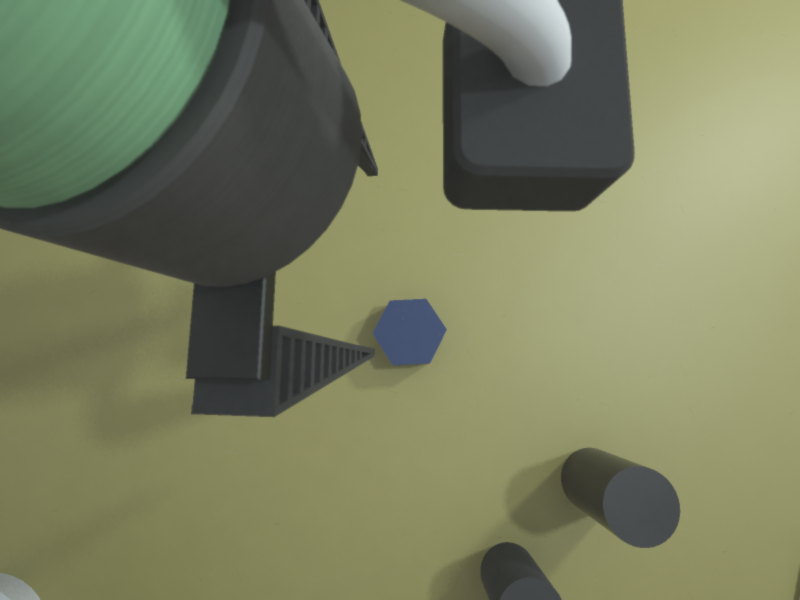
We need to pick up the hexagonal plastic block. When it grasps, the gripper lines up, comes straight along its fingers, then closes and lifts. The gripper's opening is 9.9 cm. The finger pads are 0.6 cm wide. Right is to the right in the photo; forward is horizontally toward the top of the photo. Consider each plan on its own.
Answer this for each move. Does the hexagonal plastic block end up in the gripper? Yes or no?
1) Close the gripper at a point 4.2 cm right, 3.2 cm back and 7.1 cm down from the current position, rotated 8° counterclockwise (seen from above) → No
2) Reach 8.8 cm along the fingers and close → No
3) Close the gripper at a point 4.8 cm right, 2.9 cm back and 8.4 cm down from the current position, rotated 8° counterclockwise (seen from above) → No
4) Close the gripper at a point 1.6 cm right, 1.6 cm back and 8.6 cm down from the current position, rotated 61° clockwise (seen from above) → No
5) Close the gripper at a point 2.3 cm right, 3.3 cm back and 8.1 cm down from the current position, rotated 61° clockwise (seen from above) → Yes
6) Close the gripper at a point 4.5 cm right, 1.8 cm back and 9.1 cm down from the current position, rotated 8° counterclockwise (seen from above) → No
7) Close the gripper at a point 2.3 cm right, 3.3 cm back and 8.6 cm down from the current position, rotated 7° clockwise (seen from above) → Yes
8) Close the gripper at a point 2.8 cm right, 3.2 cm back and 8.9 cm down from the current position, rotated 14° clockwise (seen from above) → Yes
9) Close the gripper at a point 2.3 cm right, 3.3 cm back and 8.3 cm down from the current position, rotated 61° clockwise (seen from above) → Yes
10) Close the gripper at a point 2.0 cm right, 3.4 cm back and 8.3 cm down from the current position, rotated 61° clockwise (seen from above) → Yes
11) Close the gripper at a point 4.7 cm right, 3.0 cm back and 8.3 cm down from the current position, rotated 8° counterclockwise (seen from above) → No
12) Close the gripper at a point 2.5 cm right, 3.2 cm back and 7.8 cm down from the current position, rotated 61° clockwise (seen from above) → Yes
